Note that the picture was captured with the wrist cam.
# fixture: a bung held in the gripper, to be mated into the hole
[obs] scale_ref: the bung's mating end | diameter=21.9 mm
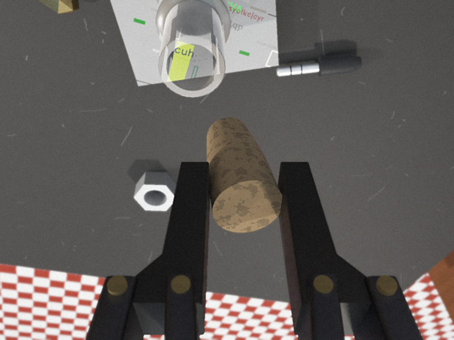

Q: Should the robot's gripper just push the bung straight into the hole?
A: No. Swing the bung's back end 6 deg to the left and 3 deg further from the camera, pivoting on its tip. Move the bung 14 mm to the left and 14 mm nearer to the camera. Then guide it straight in.

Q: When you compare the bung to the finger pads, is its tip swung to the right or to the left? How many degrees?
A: 9 deg left
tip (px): [227, 135]
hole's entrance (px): [192, 68]
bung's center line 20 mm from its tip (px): [236, 165]
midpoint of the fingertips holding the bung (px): [243, 180]
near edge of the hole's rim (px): [190, 43]
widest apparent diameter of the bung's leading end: 41 px
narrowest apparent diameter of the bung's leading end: 34 px
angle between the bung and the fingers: 10 deg
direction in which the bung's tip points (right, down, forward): [-0.15, -0.62, 0.77]
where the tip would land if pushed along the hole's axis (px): [224, 95]
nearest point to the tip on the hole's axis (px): [190, 106]
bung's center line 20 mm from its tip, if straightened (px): [230, 168]
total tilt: 7 deg
